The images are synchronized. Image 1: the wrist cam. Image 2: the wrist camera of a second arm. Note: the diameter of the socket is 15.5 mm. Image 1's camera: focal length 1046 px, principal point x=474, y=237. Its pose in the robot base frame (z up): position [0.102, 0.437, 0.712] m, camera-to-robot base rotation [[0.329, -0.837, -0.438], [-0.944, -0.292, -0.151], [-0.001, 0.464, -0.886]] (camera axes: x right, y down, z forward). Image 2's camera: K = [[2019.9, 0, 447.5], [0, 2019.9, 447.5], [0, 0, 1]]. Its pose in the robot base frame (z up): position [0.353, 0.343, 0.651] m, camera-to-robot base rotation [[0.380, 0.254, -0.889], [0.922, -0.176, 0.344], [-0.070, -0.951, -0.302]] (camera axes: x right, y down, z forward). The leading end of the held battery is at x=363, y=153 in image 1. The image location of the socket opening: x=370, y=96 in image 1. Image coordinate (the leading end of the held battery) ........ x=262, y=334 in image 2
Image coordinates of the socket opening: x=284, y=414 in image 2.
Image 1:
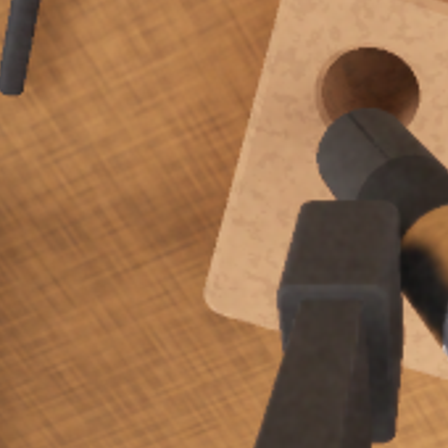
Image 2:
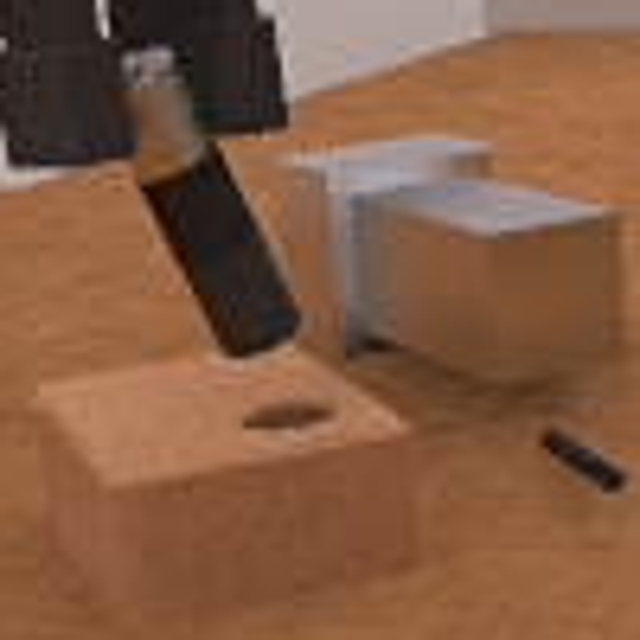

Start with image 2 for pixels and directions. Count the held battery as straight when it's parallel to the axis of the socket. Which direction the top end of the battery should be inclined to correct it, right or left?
It should be inclined to the right.

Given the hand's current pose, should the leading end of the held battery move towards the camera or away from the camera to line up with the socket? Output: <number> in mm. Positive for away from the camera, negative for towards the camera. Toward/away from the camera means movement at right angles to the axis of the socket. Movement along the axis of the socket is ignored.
-3.2

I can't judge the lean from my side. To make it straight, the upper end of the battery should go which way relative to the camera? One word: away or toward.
away

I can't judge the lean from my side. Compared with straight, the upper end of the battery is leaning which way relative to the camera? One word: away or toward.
toward

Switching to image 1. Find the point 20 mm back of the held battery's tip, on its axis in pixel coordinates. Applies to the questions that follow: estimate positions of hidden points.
x=409, y=208

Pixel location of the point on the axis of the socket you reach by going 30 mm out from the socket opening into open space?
x=349, y=176

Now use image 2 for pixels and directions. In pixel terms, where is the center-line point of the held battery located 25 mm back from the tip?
x=199, y=207

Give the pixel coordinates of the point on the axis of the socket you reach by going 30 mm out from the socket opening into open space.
x=266, y=237

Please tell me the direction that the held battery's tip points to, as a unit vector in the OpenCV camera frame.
[0.36, 0.78, 0.52]

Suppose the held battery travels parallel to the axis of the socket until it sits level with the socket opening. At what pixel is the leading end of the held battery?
x=270, y=410

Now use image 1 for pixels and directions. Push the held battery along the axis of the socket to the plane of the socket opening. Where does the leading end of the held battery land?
x=371, y=120
